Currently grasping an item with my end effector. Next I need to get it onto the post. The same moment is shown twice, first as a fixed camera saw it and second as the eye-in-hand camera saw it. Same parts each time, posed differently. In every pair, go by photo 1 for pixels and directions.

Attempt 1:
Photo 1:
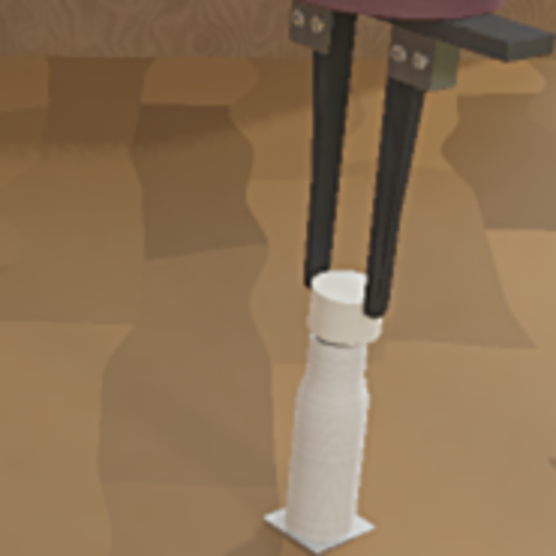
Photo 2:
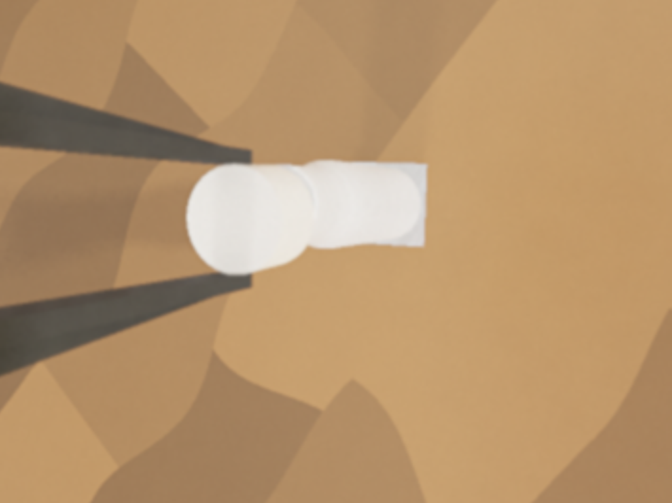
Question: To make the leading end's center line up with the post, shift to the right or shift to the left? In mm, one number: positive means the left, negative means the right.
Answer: 1.2

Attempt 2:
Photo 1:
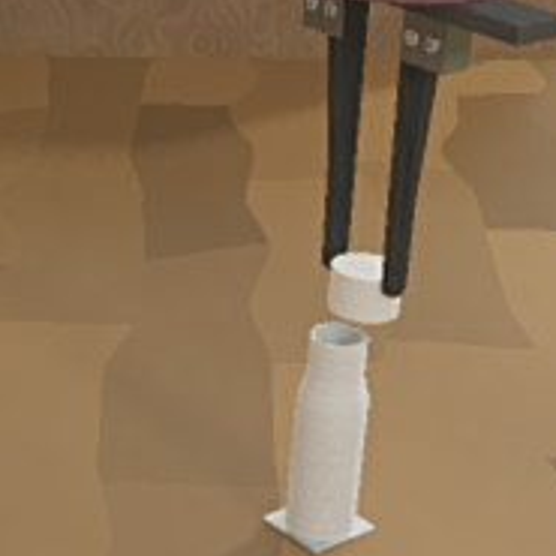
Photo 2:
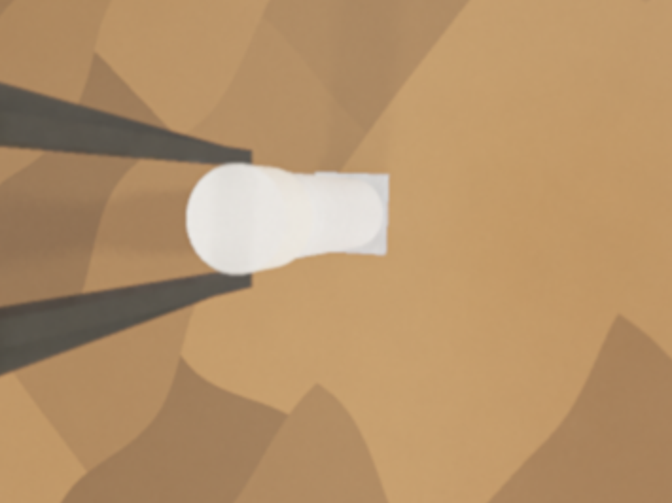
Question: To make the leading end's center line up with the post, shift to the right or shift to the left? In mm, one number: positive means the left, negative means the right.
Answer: 6.5

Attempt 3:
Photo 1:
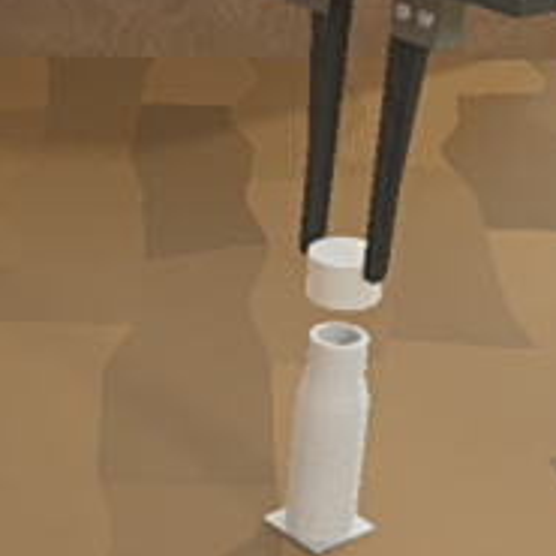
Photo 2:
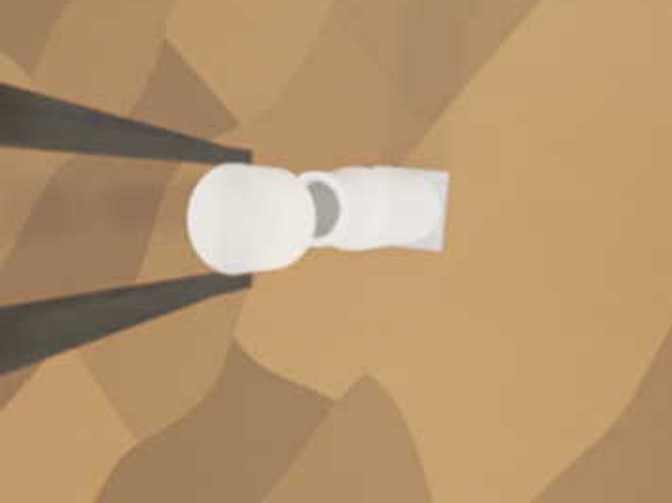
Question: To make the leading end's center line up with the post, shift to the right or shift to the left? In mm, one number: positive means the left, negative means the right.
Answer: -0.1

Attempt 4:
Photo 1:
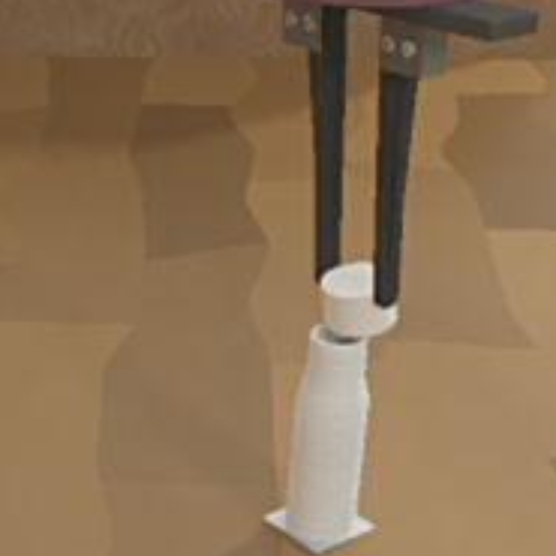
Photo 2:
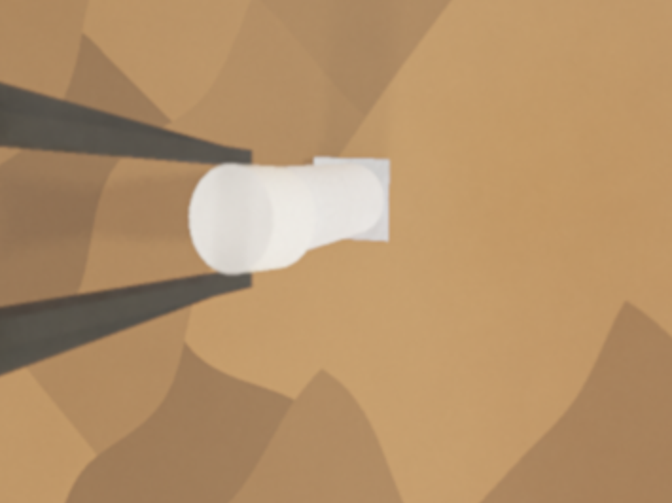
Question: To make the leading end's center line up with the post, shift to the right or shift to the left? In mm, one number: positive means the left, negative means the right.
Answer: 6.5
